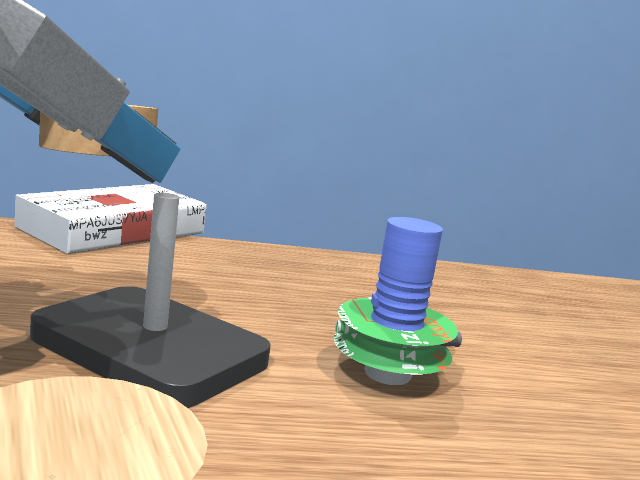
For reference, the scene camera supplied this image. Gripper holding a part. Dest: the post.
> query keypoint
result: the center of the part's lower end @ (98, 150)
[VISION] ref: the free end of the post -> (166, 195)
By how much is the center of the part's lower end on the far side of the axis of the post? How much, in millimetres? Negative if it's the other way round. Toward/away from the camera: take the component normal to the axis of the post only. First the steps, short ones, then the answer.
Lower end at (98, 150), post at (166, 195)
Gap along the axis ≈ 15.0 mm
Pushed straight on, it lands at (96, 183)
Its miss has a component of 6.3 px farther from the camera
Scale that way ≈ 0.51 px/mm
Offset = 6.3 / 0.51 = 12.4 mm
Answer: +12.4
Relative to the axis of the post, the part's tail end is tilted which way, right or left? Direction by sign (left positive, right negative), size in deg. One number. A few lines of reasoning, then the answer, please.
Lower end at (98, 150)
10 mm back along its center line: (99, 128)
If it were straight, that would be at (99, 128)
The difference has a component of 0.2 px left
At about 2.35 px/mm, that's 0.2 / 2.35 = 0.1 mm
Its tail end leans asin(0.1 / 10) = 1° that way, so its lower end points right
Answer: +1
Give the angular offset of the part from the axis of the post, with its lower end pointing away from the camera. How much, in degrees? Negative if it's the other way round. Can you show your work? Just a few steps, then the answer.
If it were straight, the part would be seen about 79° from end-on
It's seen about 86° from end-on
Its tail end leans 86 - 79 = 7° farther from the camera, so its lower end points closer to the camera
Answer: -7
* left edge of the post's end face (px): (153, 194)
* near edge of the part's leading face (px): (95, 155)
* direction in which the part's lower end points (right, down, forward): [-0.11, 0.98, 0.17]
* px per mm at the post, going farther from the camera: 0.5
